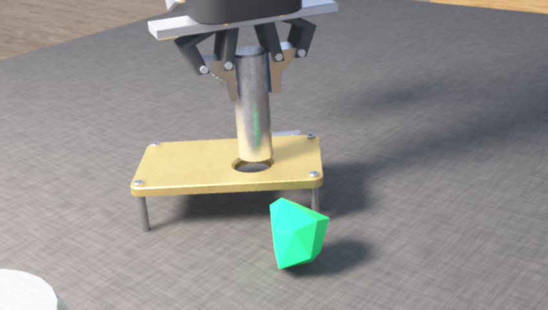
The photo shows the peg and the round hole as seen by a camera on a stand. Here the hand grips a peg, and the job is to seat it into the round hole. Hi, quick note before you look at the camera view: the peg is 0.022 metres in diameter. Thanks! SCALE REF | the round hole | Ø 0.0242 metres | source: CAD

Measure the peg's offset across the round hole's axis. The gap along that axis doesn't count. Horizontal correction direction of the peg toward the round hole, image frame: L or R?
L
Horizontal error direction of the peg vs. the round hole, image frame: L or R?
R
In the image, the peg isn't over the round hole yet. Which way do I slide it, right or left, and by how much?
Left, 2.8 mm
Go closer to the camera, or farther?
Closer.
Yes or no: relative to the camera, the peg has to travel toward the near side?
Yes
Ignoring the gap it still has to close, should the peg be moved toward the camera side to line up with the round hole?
Yes
